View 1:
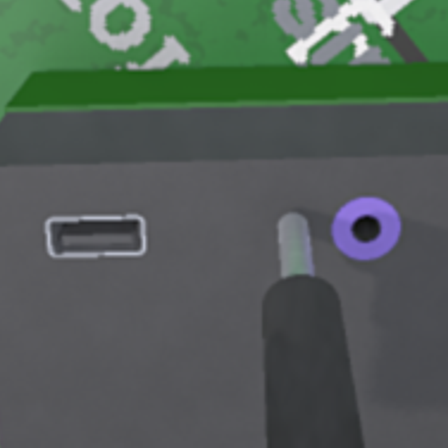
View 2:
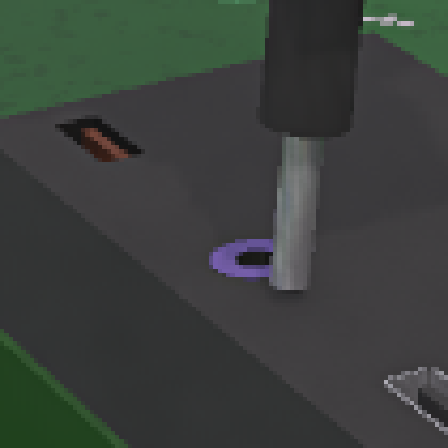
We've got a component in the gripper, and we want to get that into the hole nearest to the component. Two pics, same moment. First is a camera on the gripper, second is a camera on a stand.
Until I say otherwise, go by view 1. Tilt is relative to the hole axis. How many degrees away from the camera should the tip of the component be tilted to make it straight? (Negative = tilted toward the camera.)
6°

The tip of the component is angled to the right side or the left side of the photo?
It is angled to the right side.

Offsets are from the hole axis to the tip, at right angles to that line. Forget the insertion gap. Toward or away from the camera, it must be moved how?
Away from the camera

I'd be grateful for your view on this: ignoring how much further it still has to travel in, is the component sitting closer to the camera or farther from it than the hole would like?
closer

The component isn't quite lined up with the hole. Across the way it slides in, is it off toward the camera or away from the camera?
toward

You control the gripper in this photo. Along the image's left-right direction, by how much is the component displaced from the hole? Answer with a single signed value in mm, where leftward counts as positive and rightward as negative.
+9.6 mm
